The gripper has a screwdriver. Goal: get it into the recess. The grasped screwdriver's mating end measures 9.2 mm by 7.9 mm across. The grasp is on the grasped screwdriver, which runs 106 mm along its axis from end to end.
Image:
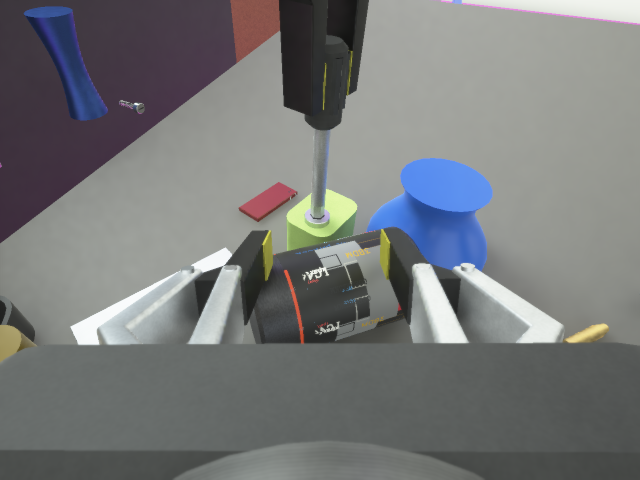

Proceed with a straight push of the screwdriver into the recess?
Yes. It's lined up and straight, so guide it straight in.
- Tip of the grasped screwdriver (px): [317, 214]
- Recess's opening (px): [317, 214]
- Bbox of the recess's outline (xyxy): [310, 210, 324, 219]
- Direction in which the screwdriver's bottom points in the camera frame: [-0.05, 0.72, 0.70]
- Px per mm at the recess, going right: 1.5
